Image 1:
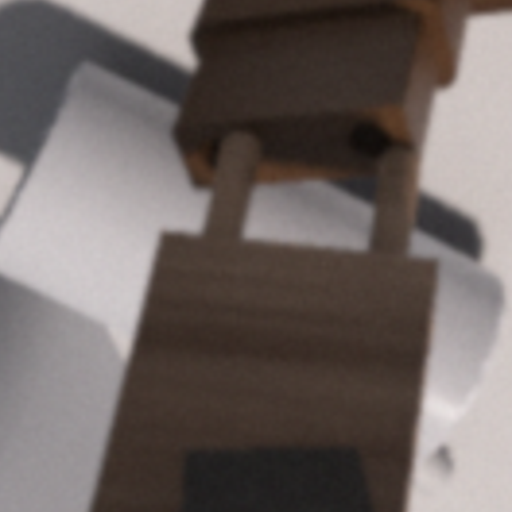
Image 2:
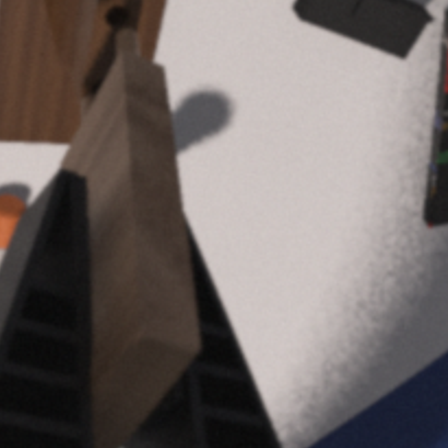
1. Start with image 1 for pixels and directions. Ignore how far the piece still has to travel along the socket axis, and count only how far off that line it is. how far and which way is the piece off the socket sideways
2.8 mm right

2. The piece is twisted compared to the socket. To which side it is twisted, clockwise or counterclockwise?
Clockwise

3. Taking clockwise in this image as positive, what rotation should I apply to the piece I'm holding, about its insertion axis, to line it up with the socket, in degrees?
-15.6°

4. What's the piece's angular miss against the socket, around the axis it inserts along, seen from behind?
15.6 degrees clockwise

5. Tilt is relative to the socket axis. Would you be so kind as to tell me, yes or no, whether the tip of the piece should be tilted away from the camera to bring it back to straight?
Yes

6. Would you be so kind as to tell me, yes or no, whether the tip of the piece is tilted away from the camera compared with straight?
No

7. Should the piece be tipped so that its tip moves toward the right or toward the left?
Its tip should move toward the right.

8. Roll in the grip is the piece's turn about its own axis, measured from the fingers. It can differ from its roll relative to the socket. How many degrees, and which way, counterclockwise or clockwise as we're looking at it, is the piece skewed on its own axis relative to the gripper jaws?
3.0 degrees counterclockwise

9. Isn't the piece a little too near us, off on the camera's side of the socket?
Yes

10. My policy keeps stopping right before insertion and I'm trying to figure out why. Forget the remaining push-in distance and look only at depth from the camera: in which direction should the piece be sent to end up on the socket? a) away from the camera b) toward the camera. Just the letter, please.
a

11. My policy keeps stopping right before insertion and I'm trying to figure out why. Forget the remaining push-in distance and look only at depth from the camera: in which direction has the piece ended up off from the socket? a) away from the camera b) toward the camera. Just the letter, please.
b
